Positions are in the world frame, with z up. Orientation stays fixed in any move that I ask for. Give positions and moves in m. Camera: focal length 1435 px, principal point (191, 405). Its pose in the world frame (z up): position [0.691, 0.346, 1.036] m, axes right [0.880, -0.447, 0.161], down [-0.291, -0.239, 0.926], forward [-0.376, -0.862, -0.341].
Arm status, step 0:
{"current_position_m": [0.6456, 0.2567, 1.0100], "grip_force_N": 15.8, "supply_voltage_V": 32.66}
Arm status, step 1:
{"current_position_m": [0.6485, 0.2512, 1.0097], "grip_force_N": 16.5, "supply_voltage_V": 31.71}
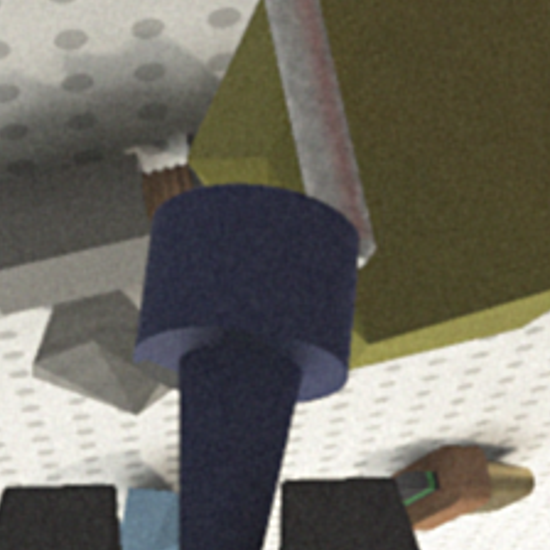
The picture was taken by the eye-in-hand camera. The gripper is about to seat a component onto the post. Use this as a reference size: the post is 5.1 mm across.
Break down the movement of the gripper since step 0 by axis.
[0.0029, -0.0055, -0.0003]
